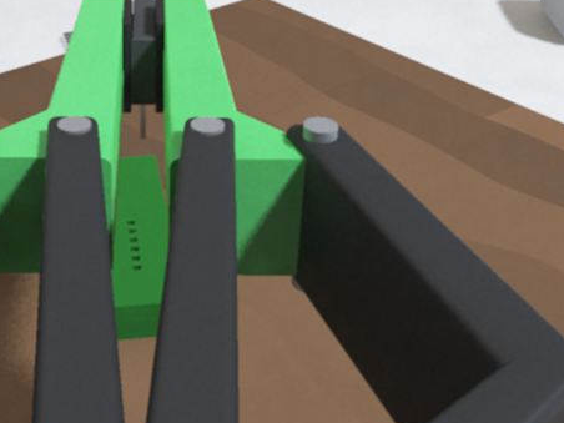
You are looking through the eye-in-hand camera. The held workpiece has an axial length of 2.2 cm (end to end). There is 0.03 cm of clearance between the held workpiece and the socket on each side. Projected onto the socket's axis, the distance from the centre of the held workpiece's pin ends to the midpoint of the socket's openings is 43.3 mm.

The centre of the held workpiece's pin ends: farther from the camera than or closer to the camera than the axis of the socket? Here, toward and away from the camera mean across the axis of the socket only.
Closer
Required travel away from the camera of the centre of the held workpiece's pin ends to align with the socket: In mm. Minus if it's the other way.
+16.1
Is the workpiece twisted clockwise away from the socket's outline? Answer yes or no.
Yes
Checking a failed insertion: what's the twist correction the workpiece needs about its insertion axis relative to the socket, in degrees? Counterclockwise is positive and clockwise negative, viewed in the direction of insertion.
6°
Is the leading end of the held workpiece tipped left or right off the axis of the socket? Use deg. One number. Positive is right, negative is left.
-2
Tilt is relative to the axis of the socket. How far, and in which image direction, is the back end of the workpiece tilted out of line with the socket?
2° to the right
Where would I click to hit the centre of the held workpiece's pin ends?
(143, 116)
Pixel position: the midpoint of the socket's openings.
(133, 243)
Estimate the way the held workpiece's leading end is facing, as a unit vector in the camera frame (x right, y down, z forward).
[0.00, 0.92, 0.38]
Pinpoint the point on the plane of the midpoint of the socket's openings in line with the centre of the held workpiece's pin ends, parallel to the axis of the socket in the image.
(149, 287)
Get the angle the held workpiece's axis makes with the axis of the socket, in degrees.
2
